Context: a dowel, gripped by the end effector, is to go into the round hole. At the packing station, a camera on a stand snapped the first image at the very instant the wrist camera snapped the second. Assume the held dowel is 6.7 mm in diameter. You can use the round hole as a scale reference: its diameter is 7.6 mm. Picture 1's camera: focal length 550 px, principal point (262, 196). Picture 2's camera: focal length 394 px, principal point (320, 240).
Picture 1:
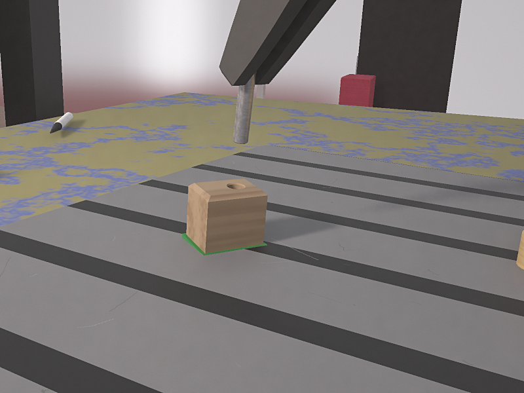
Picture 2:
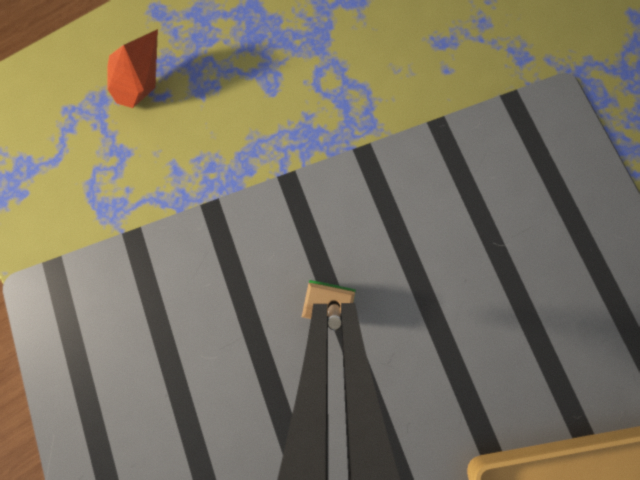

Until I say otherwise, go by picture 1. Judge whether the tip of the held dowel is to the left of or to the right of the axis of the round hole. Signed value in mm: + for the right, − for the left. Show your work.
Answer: Tip at (240, 142), round hole at (236, 186)
Gap along the axis ≈ 20.7 mm
Pushed straight in, it lands at (236, 186)
Its miss has a component of 0.9 px to the right
Scale that way ≈ 2.21 px/mm
Offset = 0.9 / 2.21 = 0.4 mm
Final answer: 0.4

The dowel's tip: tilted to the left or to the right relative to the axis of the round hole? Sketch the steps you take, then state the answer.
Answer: Tip at (240, 142)
20 mm back along its center line: (245, 97)
If it were straight, that would be at (243, 96)
The difference has a component of 1.7 px to the right
At about 2.35 px/mm, that's 1.7 / 2.35 = 0.7 mm
Its rear end leans asin(0.7 / 20) = 2° that way, so its tip points to the left
Final answer: Left

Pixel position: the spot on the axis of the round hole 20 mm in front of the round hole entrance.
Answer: (239, 143)

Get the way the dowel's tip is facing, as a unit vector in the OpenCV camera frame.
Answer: [-0.12, 0.92, 0.37]

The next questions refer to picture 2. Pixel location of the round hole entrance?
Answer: (334, 306)

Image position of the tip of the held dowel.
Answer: (334, 310)

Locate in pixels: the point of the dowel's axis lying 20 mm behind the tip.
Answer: (334, 315)

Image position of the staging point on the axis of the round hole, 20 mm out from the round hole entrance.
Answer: (334, 309)

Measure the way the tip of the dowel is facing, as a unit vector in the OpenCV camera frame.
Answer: [0.03, 0.05, 1.00]

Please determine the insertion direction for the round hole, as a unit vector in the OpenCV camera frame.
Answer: [0.04, 0.11, 0.99]

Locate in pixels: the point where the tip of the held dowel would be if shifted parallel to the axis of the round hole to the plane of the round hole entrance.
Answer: (334, 307)
